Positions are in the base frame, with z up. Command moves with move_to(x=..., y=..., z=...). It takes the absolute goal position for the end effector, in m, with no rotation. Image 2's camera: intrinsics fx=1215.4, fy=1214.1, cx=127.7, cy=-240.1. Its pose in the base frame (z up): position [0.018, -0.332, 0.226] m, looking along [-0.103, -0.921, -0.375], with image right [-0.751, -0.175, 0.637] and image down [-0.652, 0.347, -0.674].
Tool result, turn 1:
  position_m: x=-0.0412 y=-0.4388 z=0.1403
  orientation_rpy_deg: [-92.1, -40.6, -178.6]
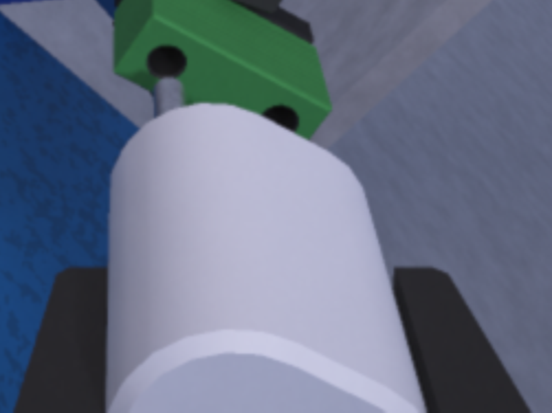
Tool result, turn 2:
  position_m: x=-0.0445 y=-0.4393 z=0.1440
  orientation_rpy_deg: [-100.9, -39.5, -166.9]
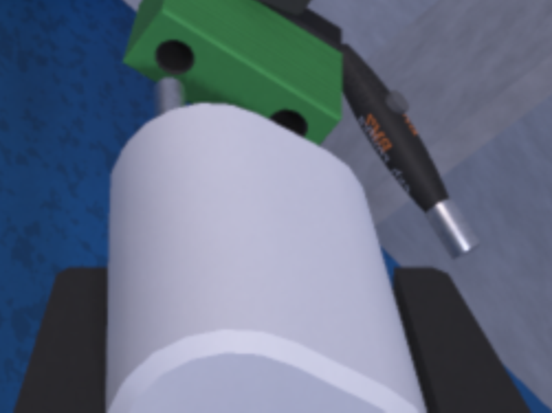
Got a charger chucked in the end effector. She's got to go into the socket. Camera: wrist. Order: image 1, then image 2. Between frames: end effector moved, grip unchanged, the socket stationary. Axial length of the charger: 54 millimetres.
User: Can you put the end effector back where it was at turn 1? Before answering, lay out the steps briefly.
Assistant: Now at x=-0.0445 y=-0.4393 z=0.1440
Move by x=0.0033 y=0.0005 z=-0.0037
x: -0.0445 + 0.0033 = -0.0412
y: -0.4393 + 0.0005 = -0.4388
z: 0.1440 - 0.0037 = 0.1403
Final answer: move_to(x=-0.0412, y=-0.4388, z=0.1403)

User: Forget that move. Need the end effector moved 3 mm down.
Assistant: move_to(x=-0.0445, y=-0.4393, z=0.1410)
